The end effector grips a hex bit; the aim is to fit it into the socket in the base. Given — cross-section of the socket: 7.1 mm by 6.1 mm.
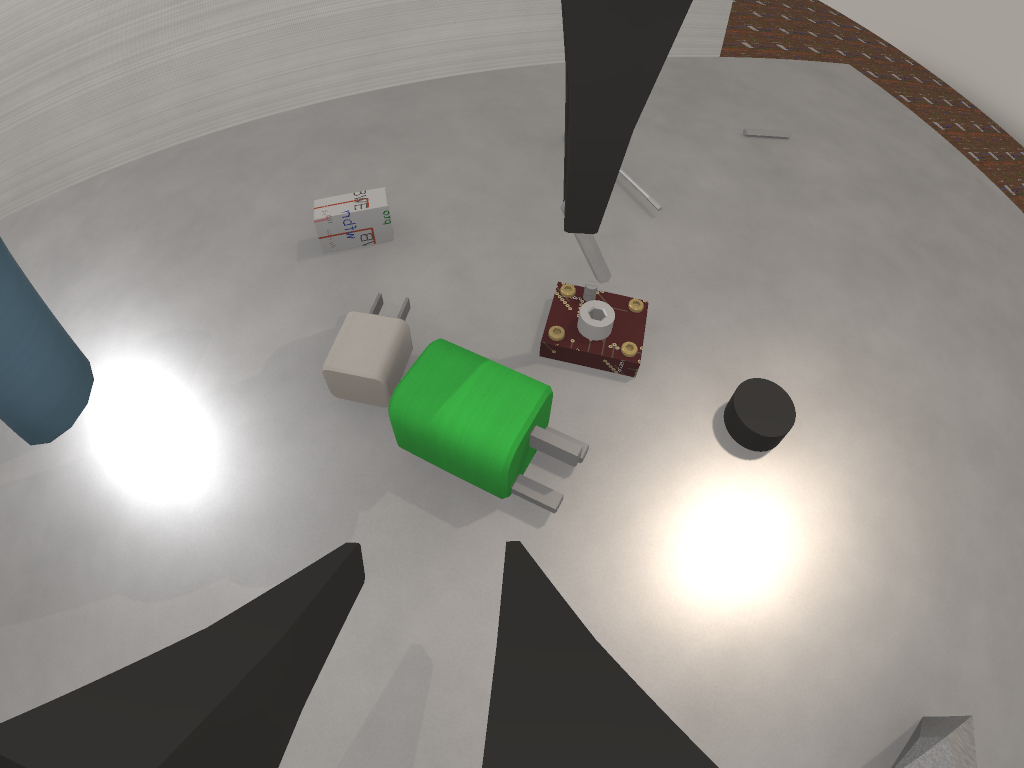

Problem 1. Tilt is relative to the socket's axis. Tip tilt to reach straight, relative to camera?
9.0° toward the camera.

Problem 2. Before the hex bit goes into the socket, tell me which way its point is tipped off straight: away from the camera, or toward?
Away

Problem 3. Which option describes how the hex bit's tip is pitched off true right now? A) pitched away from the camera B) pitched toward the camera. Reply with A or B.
A

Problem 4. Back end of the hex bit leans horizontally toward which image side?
Left

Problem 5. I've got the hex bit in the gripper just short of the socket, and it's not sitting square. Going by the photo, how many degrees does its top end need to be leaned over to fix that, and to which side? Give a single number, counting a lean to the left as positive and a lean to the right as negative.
-24.3°

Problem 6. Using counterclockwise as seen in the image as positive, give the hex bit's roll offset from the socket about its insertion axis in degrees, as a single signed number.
12.5

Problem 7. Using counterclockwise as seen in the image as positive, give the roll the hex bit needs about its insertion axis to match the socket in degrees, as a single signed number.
-12.5

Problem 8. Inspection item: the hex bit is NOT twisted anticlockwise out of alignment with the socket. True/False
False

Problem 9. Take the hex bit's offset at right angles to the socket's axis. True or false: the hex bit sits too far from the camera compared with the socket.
True

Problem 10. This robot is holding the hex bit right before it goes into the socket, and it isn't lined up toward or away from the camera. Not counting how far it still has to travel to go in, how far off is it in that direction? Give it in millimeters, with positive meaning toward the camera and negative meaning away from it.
-2.0 mm

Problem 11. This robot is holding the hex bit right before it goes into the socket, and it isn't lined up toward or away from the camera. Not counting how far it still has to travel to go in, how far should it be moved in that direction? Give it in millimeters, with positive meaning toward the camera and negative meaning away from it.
+2.0 mm
